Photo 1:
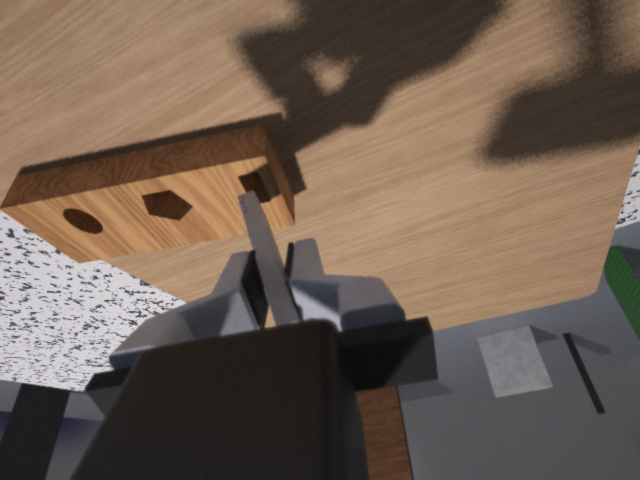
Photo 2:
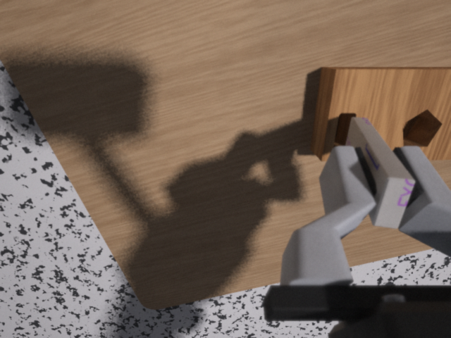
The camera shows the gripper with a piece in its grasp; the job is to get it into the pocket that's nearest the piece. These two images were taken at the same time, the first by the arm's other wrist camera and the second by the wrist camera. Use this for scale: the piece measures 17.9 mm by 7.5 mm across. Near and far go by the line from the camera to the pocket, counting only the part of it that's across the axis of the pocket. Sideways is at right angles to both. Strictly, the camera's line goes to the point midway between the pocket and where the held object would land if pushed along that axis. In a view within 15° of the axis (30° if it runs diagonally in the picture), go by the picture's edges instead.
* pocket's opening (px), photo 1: (255, 189)
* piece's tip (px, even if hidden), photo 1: (252, 206)
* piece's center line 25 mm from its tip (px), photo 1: (266, 248)
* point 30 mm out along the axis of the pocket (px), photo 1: (253, 245)
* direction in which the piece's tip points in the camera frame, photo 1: [-0.33, -0.72, 0.62]
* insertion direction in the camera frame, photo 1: [-0.07, -0.82, 0.56]
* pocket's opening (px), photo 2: (344, 131)
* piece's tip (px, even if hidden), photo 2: (355, 134)
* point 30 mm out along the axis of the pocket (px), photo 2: (374, 150)
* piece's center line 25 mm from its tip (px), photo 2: (365, 153)
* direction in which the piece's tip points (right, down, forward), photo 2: [0.25, -0.45, 0.86]
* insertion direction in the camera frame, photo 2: [-0.03, -0.41, 0.91]
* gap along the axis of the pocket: 0.0088 m
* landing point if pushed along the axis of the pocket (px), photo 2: (347, 129)
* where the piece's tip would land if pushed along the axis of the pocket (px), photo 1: (252, 191)

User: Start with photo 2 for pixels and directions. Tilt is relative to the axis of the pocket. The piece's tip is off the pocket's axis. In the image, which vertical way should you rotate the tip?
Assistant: Down

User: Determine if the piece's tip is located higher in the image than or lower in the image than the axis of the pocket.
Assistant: higher

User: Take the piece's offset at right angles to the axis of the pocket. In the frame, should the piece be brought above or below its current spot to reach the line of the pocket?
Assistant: Below

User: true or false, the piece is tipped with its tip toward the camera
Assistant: false

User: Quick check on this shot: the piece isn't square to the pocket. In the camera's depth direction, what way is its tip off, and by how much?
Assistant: Away from the camera, 13°
